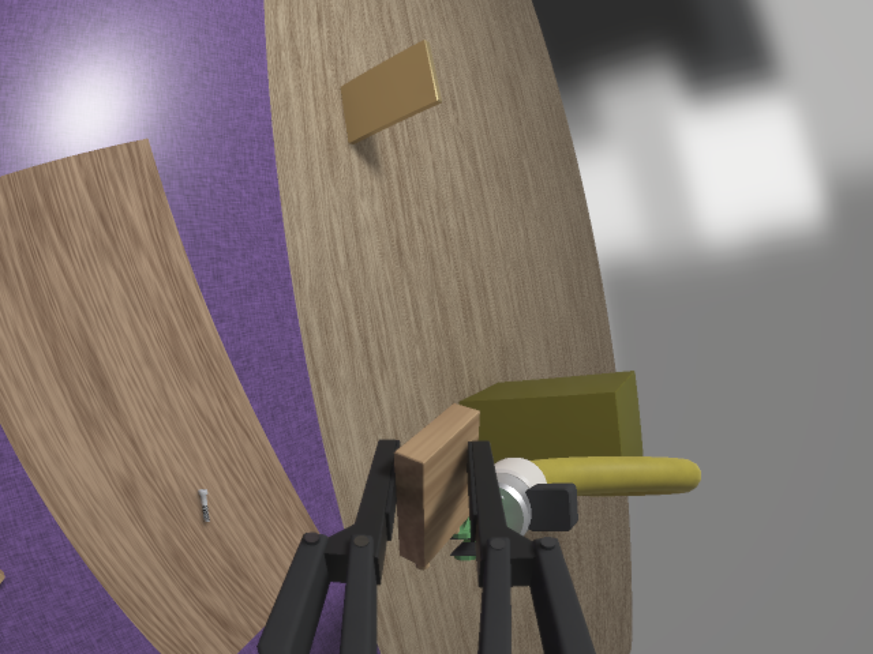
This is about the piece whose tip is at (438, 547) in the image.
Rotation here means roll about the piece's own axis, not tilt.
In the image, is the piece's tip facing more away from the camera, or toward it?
away
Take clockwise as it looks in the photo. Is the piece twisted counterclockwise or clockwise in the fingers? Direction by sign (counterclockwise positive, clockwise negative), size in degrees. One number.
-31
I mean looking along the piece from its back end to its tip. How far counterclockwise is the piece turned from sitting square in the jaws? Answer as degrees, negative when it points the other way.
-31
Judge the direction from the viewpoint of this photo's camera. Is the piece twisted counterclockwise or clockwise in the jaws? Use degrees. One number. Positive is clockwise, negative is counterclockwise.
31
